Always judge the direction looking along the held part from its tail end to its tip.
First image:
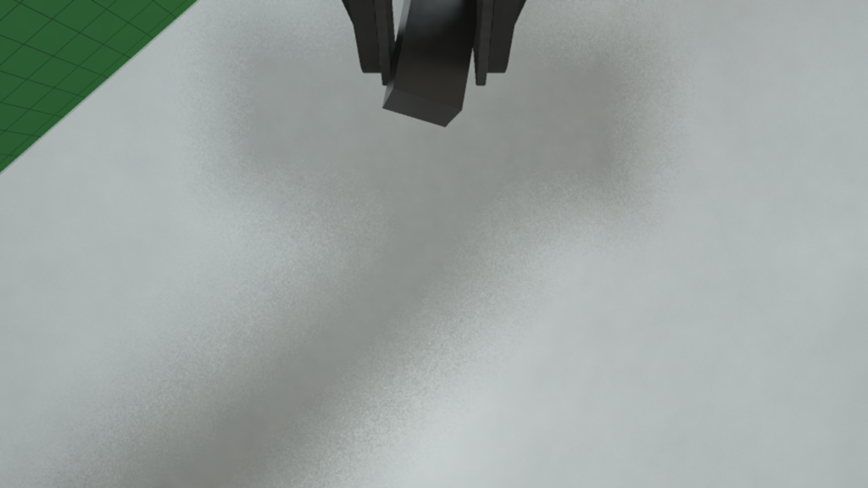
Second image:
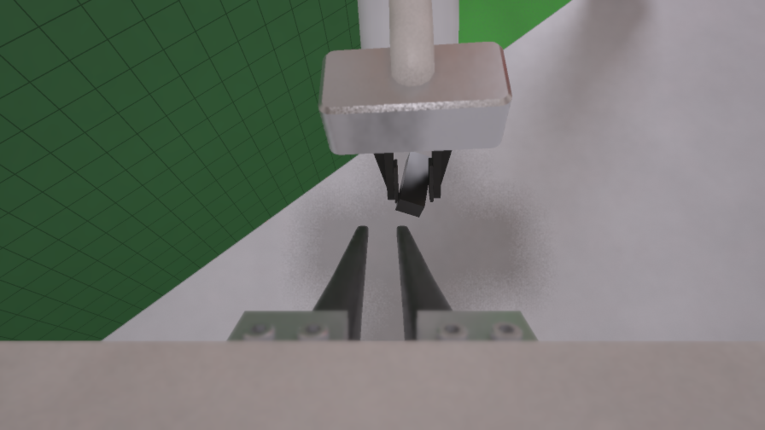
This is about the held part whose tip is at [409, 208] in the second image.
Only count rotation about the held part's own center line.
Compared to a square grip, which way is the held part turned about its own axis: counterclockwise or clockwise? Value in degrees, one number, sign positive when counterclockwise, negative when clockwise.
18
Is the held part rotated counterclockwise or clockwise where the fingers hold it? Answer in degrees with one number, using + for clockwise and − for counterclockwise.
-18
